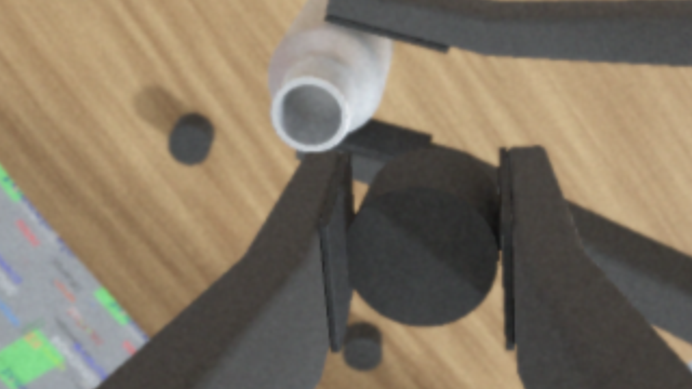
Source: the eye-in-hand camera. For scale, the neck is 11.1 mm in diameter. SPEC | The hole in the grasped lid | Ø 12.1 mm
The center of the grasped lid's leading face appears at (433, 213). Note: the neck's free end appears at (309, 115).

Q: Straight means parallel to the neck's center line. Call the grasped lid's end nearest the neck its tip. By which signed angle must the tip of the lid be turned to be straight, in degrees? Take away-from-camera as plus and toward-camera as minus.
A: -3°

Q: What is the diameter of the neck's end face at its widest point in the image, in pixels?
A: 80

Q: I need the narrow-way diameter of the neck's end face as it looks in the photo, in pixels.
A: 74

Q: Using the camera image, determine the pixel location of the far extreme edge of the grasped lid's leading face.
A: (415, 273)

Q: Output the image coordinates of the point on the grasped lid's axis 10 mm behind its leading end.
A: (424, 246)

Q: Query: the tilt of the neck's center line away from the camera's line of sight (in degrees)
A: 22

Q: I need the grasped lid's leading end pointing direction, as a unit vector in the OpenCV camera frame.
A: [0.07, -0.11, 0.99]

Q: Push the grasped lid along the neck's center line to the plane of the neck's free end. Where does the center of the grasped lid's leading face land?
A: (440, 135)

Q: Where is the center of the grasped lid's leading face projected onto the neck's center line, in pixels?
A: (276, 189)

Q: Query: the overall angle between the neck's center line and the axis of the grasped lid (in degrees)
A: 5
